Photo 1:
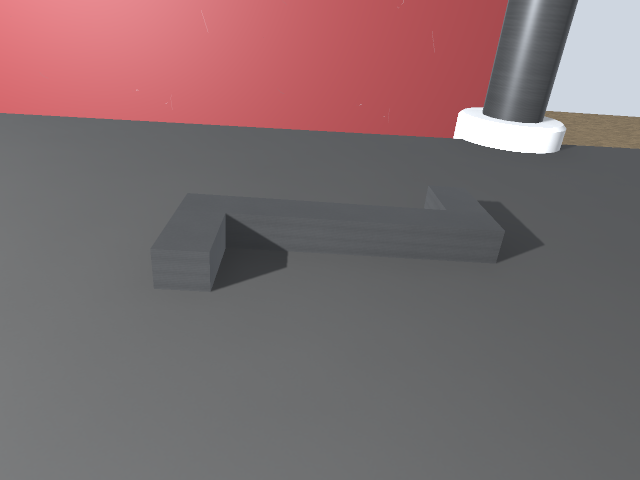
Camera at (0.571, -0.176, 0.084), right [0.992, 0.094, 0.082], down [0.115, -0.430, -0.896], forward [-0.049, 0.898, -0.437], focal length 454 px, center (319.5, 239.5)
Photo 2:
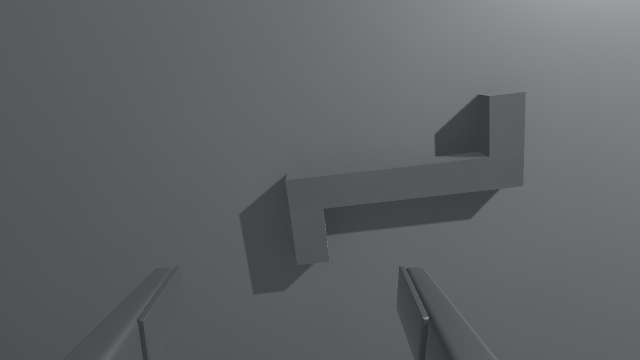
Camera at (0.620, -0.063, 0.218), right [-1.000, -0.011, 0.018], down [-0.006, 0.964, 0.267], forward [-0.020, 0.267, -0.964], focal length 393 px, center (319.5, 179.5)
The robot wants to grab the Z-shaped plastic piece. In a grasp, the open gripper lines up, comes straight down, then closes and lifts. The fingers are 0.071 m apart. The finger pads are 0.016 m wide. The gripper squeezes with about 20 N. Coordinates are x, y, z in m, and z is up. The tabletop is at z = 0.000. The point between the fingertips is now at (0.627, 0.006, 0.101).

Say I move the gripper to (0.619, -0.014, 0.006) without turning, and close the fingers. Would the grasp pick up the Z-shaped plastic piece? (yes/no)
no

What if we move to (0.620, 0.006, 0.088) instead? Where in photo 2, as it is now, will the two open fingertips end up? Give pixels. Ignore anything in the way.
(214, 268) and (409, 268)

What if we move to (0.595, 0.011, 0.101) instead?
(279, 301) and (489, 300)

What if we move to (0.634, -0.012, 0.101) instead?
(155, 238) and (378, 238)

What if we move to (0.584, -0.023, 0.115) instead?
(313, 222) and (564, 222)

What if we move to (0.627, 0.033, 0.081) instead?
(204, 321) and (382, 321)

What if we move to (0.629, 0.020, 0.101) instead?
(180, 324) and (389, 323)

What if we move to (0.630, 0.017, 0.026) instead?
(224, 230) and (360, 230)

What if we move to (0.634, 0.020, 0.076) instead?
(187, 284) and (364, 284)
